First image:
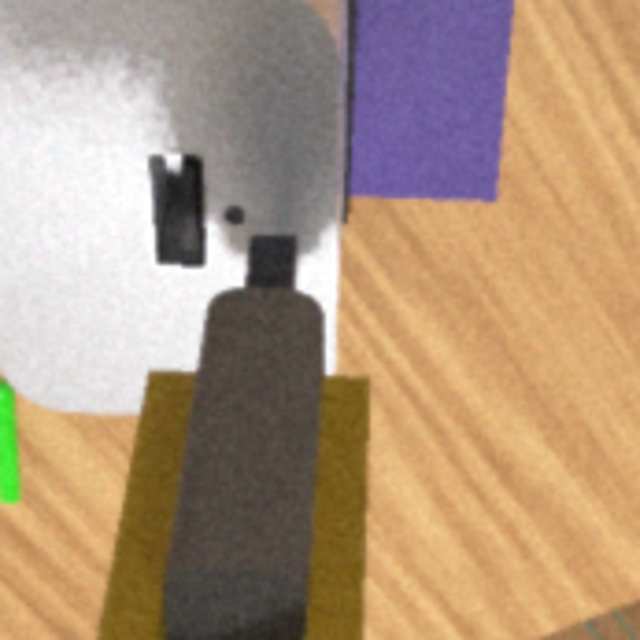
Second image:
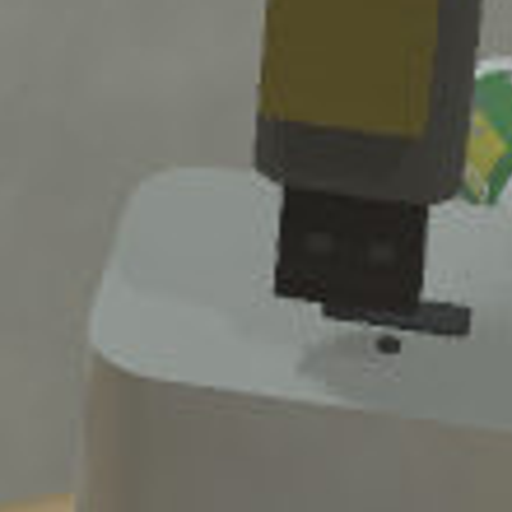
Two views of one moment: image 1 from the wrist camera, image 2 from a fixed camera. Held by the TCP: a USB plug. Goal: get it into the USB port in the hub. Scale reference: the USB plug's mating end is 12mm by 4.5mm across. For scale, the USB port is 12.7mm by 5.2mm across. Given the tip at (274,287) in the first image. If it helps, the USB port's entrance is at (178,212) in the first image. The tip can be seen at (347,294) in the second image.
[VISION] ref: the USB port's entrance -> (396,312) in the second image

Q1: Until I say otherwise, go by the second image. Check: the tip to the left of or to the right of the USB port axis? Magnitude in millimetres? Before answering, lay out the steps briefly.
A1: Tip at (347,294), USB port at (396,312)
Gap along the axis ≈ 7.0 mm
Pushed straight in, it lands at (340,367)
Its miss has a component of 50.1 px to the left
Scale that way ≈ 11.91 px/mm
Offset = 50.1 / 11.91 = 4.2 mm
Answer: 4.2 mm left
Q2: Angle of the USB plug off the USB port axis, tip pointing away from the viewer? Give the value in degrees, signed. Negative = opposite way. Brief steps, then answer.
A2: Tip at (347,294)
10 mm back along its center line: (357,187)
If it were straight, that would be at (357,187)
The difference has a component of 0.0 px away from the viewer
At about 6.28 px/mm, that's 0.0 / 6.28 = 0.0 mm
Its rear end leans asin(0.0 / 10) = 0° that way
Answer: 0
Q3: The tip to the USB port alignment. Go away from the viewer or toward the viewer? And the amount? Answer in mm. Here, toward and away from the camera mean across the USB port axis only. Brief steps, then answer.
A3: The second image: tip at (347,294), USB port at (396,312)
The first image: tip at (274,287), USB port at (178,212)
Let g be the gap along the axis, d the offset away from the second image's camera, and s the offset to the right in the second image
s ≈ -4.2 mm
In the second image it looks 1.0 mm out along the axis: 0.85 g + 0.53 d = 1.0
In the first image it looks 10.2 mm across the axis (right is positive): -0.96 d - 0.27 s = 10.2
Solving: g = 7.1 mm, d = -9.4 mm
Answer: 9.4 mm away
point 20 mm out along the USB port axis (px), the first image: (155,333)
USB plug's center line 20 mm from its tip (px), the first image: (261,418)
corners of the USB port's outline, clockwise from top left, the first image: (147,153), (203,155), (208,268), (155,266)
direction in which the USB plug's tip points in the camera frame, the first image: [0.00, -0.66, 0.75]
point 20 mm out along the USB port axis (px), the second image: (416,104)
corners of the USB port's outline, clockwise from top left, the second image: (326,285), (473,307), (467,340), (318,317)
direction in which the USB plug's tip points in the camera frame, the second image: [-0.07, 0.95, 0.30]
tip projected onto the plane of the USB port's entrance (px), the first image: (279,247)
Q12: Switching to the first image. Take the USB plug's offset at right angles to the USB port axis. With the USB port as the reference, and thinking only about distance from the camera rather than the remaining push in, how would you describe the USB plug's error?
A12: Further from the camera than the target
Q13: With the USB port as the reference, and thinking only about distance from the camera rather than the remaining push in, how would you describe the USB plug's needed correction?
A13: Closer to the camera
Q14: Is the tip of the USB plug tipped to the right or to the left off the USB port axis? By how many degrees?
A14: 0 deg
